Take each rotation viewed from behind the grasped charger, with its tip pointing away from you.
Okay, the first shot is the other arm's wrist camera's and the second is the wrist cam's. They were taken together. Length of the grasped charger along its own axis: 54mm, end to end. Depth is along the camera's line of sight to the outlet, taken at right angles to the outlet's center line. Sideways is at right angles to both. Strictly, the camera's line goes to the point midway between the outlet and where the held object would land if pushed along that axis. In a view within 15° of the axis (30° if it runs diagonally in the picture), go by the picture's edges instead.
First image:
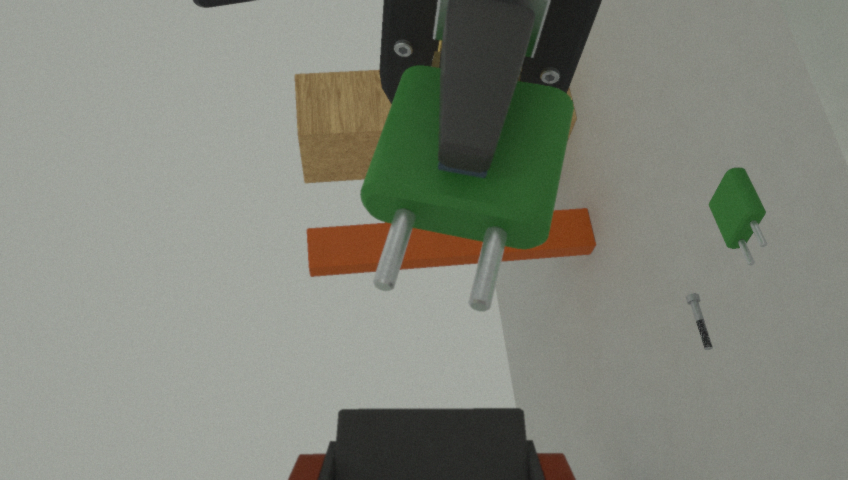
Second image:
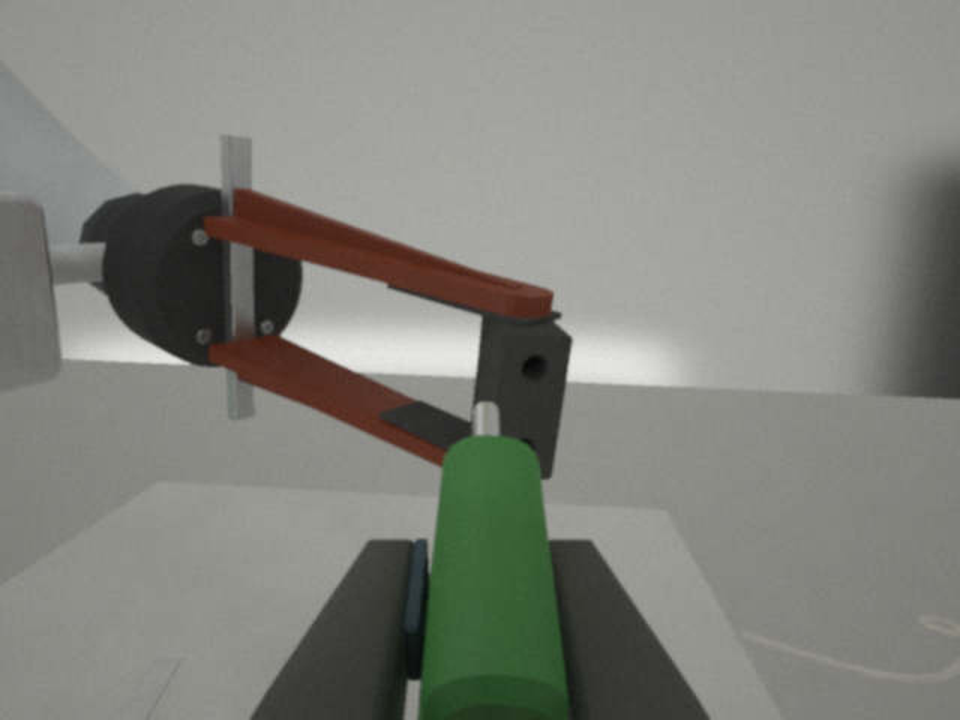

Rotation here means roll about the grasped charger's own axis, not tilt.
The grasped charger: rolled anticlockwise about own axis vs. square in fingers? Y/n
No
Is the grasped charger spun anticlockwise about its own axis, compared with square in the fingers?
No
